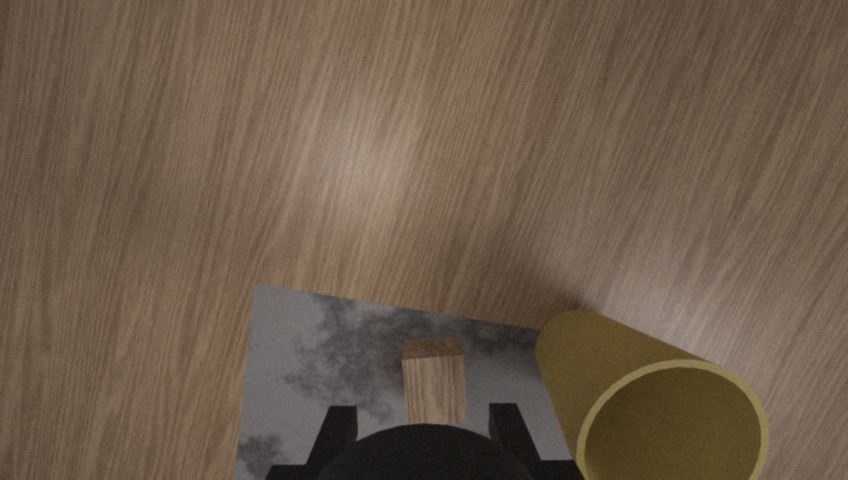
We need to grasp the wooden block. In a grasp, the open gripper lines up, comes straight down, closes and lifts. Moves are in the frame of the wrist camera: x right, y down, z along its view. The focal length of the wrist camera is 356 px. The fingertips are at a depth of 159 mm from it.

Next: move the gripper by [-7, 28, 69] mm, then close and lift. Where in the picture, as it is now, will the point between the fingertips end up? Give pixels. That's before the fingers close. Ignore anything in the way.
[412, 405]

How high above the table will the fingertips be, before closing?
26 mm

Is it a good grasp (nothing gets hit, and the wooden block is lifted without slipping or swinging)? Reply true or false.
false

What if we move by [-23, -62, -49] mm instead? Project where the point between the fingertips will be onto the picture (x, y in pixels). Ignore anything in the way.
[347, 294]

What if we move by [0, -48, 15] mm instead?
[423, 302]

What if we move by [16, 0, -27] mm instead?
[465, 452]
